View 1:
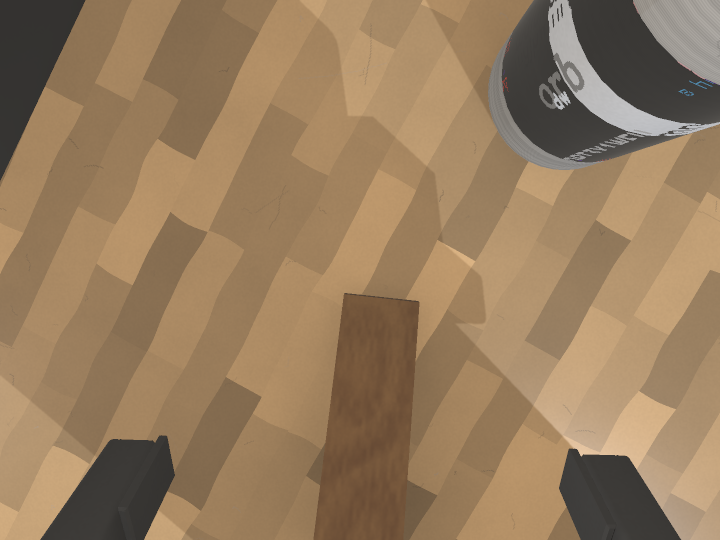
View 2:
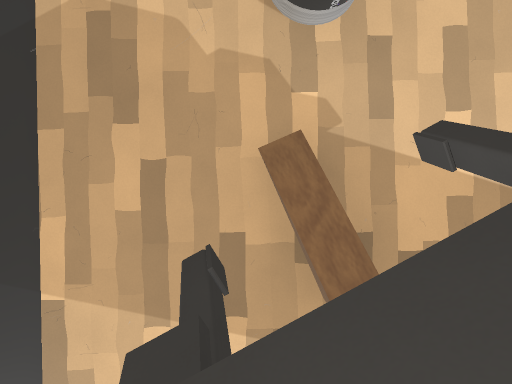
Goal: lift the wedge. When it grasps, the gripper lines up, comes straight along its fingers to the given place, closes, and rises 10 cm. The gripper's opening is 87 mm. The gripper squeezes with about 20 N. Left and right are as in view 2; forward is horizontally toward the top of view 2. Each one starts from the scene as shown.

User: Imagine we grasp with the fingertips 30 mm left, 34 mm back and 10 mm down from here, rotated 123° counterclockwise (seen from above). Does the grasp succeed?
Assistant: No.

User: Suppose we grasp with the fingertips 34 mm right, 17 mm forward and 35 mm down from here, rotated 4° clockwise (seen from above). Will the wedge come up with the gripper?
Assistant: No

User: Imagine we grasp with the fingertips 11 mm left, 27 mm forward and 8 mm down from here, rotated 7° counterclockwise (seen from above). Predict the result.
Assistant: The fingers miss it, and close on air.
